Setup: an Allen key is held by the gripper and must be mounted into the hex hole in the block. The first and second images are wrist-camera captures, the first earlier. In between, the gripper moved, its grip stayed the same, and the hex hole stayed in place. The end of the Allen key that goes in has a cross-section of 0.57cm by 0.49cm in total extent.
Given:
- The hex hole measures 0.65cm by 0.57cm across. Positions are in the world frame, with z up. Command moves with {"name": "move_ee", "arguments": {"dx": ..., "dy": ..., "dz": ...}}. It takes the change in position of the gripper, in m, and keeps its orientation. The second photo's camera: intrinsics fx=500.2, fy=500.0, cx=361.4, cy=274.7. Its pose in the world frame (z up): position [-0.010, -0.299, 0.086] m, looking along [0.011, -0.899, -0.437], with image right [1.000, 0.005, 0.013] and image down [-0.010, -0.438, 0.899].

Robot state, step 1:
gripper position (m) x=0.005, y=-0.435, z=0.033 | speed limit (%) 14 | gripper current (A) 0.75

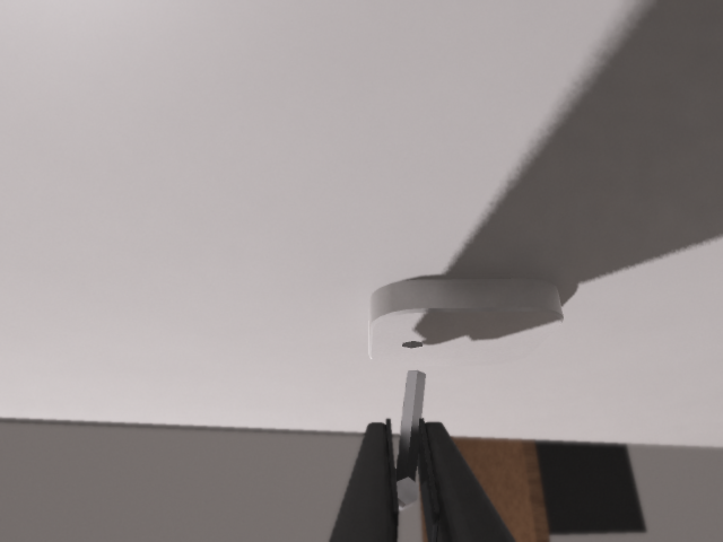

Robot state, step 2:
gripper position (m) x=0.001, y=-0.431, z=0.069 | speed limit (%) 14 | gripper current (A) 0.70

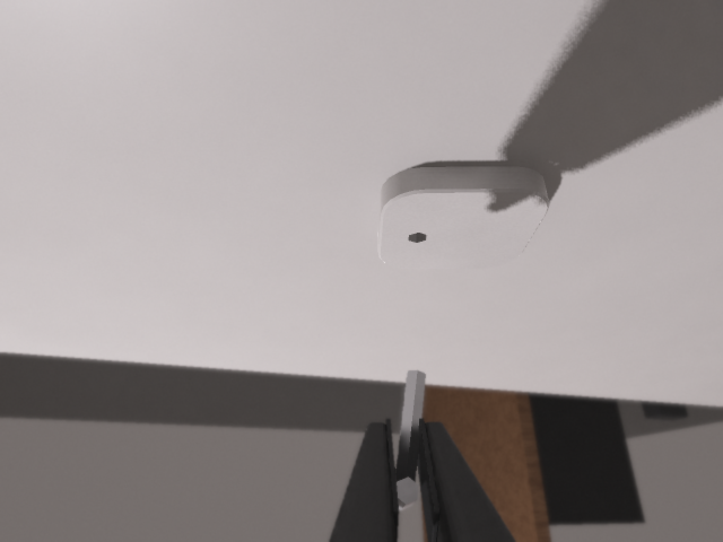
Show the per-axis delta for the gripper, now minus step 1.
x=-0.004, y=0.004, z=0.036
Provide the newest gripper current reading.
0.70 A
